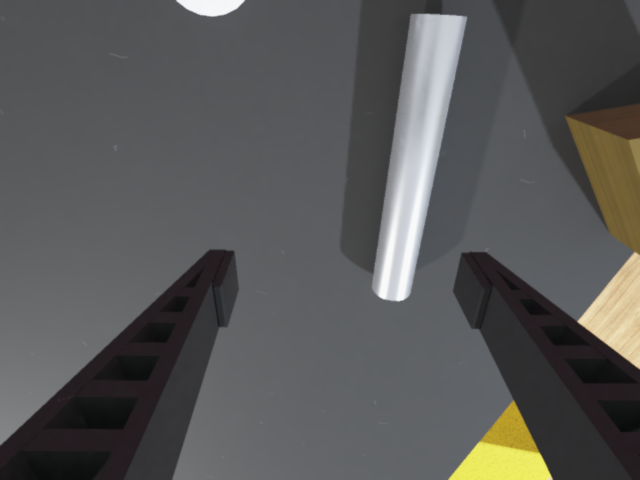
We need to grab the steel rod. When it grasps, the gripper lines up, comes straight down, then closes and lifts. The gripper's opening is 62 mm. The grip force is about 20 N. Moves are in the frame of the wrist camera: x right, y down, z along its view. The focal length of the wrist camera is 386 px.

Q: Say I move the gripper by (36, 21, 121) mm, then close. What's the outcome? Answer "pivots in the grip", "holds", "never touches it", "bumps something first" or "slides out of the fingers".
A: pivots in the grip
